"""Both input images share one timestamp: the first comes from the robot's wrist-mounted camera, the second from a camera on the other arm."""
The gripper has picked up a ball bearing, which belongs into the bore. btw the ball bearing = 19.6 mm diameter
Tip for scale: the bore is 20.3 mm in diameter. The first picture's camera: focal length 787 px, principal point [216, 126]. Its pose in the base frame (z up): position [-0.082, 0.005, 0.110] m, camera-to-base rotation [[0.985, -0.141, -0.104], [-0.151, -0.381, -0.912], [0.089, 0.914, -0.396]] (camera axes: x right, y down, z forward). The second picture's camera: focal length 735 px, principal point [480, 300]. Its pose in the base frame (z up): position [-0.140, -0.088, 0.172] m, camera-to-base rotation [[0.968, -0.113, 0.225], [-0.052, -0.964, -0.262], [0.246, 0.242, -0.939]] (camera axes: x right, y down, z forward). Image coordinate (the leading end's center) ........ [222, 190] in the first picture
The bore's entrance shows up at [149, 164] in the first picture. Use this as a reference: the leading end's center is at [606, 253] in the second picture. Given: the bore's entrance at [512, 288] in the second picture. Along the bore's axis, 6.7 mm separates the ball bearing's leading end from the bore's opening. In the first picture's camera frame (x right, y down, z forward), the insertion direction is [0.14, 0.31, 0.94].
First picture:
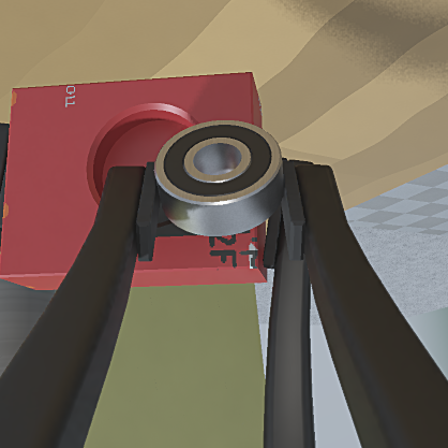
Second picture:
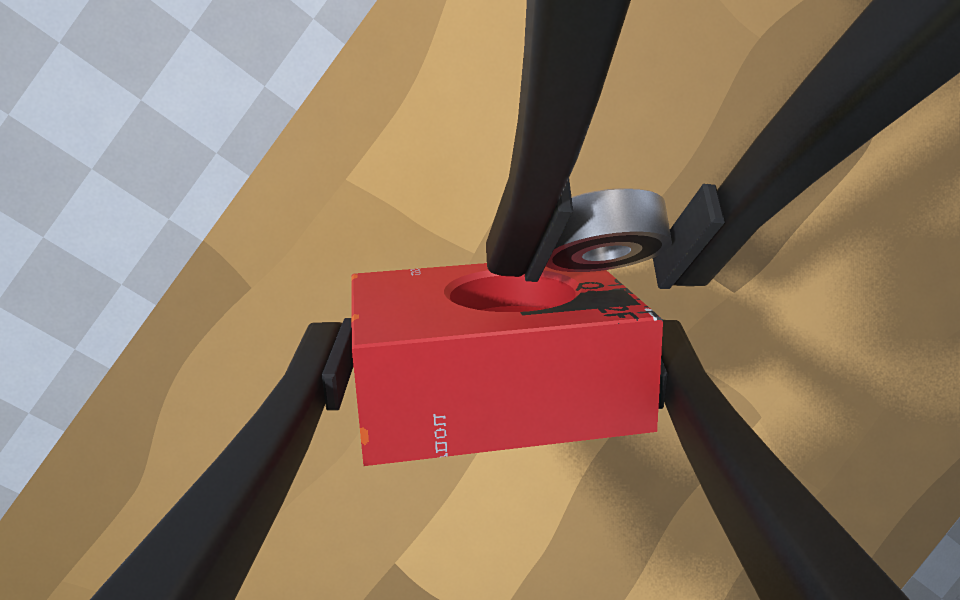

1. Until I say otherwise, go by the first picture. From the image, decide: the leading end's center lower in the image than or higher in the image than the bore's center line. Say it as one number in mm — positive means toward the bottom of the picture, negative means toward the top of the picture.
6.7
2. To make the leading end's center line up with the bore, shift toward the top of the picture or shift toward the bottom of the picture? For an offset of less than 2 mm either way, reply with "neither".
Up
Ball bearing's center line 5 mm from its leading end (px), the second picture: [601, 222]
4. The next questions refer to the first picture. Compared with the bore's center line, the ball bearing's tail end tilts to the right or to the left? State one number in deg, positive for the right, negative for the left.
0.6
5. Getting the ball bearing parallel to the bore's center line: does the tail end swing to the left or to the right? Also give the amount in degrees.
Left, 0.6°
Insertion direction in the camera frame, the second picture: [0.03, 0.94, 0.33]
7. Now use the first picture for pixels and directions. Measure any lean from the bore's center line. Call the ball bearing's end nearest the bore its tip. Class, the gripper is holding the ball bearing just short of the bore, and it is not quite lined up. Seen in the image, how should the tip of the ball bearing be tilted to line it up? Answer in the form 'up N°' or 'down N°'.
up 33.2°
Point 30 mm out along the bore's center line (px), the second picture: [508, 95]
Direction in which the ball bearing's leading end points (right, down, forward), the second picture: [0.10, 0.97, -0.24]
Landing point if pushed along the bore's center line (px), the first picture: [227, 200]
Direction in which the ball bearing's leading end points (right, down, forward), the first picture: [0.11, 0.78, 0.61]
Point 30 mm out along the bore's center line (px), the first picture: [99, 104]
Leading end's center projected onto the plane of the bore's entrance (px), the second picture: [605, 294]
